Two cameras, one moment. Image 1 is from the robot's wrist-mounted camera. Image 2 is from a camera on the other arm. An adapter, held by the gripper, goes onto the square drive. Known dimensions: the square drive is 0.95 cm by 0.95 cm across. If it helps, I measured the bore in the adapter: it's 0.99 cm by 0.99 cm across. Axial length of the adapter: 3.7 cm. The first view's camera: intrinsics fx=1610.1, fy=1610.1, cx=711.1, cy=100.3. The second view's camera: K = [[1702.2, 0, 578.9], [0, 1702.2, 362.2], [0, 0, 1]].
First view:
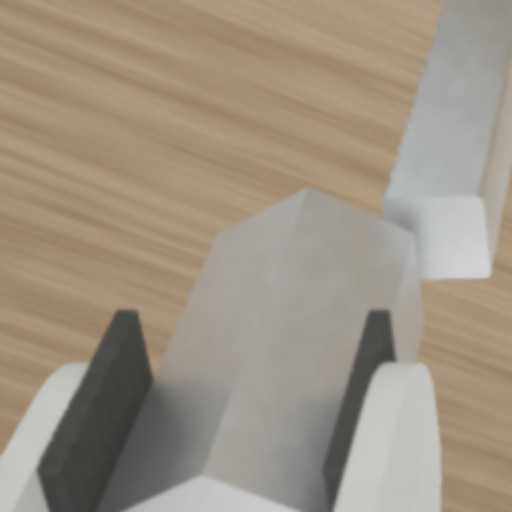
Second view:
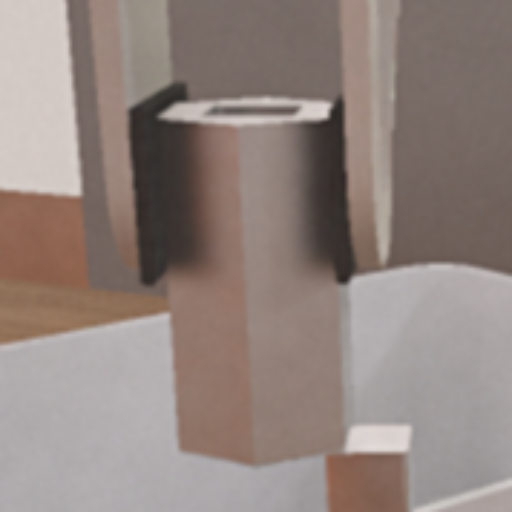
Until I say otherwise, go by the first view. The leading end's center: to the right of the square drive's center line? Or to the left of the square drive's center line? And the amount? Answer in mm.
Left, 9.2 mm
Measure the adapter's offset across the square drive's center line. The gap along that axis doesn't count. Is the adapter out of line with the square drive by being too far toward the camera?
No
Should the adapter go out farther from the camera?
No
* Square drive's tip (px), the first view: (437, 238)
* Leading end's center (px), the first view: (323, 277)
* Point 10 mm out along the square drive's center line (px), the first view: (420, 304)
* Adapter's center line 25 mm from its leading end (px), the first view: (262, 464)
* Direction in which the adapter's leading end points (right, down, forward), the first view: [-0.01, -0.52, 0.86]
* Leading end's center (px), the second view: (268, 437)
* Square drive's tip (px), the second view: (368, 438)
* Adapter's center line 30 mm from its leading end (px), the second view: (256, 176)
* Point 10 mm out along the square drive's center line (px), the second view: (365, 356)
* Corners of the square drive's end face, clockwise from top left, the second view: (331, 426), (411, 425), (407, 451), (323, 452)
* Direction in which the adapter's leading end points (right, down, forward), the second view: [0.00, 0.96, 0.28]
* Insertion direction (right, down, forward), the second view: [0.00, 0.96, 0.27]
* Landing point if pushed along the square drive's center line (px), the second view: (269, 449)
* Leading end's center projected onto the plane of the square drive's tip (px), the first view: (326, 268)
